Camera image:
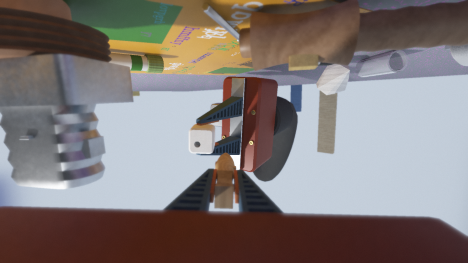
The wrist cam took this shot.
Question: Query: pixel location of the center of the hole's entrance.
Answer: (197,144)
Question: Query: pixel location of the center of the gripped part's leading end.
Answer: (225,155)
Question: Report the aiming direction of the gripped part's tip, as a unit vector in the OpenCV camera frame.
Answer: [-0.02, -0.22, 0.97]
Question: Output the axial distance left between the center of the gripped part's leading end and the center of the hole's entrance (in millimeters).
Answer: 9.9 mm
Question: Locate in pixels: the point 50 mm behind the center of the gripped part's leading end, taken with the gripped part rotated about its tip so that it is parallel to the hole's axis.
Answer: (224,187)
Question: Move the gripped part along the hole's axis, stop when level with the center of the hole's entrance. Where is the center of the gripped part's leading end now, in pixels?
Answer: (225,151)
